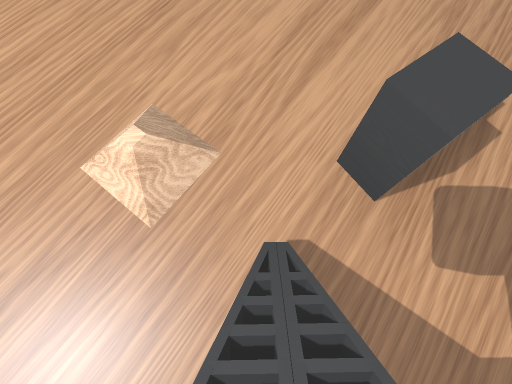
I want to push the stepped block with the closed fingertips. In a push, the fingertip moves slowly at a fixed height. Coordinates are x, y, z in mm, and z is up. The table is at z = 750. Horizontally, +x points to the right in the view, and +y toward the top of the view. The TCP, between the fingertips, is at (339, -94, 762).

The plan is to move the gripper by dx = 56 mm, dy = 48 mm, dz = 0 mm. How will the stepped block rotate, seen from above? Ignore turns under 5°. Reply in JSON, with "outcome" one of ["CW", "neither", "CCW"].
{"outcome": "neither"}

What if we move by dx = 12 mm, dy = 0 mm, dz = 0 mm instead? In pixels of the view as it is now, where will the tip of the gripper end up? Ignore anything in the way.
(302, 254)

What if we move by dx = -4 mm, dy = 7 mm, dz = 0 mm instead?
(265, 237)

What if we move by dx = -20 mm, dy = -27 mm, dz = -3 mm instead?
(227, 320)

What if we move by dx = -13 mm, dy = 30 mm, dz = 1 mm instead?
(247, 189)
